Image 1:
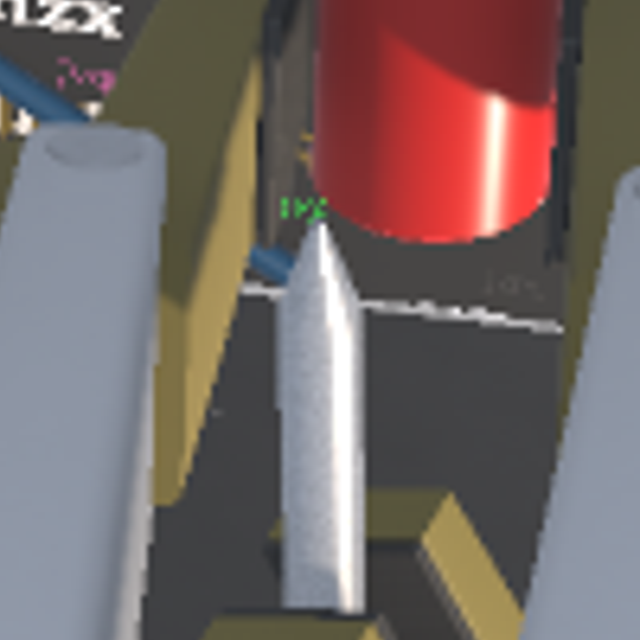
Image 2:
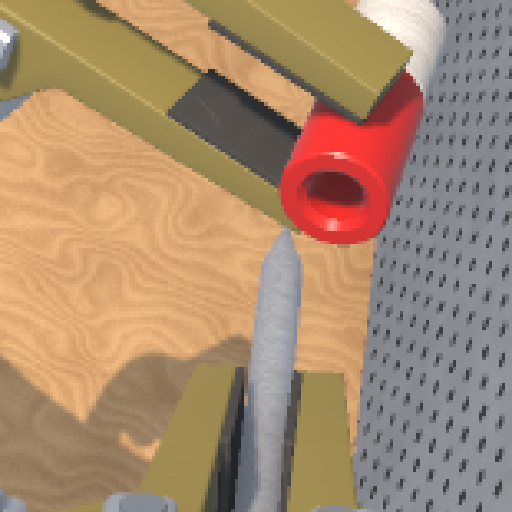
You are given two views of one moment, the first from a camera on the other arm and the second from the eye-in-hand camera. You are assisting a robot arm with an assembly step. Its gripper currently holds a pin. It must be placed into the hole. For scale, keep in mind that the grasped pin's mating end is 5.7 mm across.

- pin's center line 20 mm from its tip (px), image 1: [321, 428]
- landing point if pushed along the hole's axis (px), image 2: [288, 222]
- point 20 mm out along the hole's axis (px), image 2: [299, 291]
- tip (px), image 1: [317, 222]
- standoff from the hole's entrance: 2 mm
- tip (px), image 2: [285, 229]
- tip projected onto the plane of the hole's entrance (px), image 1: [318, 203]
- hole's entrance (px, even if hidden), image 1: [430, 177]
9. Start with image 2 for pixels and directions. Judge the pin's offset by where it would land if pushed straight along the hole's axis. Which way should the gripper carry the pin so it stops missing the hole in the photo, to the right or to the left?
It should carry it to the right.
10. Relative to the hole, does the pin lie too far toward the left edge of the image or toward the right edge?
It lies too far toward the left edge.
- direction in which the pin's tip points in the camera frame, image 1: [0.05, -0.76, -0.64]
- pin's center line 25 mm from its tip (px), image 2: [273, 355]
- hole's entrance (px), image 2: [333, 201]
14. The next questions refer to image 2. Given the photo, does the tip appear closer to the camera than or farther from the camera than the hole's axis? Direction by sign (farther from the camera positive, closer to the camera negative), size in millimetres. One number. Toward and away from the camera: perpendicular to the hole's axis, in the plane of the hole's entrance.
6
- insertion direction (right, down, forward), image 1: [0.08, -0.87, -0.49]
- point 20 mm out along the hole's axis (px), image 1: [416, 418]
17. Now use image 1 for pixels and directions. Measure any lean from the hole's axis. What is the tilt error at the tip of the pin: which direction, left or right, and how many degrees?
Left, 2°
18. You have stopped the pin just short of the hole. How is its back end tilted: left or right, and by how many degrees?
Right, 2°
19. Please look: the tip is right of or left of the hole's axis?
left
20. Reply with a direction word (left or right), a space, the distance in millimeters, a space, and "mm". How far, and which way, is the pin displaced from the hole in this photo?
left 7 mm
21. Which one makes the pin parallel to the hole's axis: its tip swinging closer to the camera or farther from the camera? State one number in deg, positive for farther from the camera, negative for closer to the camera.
10
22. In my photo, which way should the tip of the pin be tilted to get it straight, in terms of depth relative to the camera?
Away from the camera
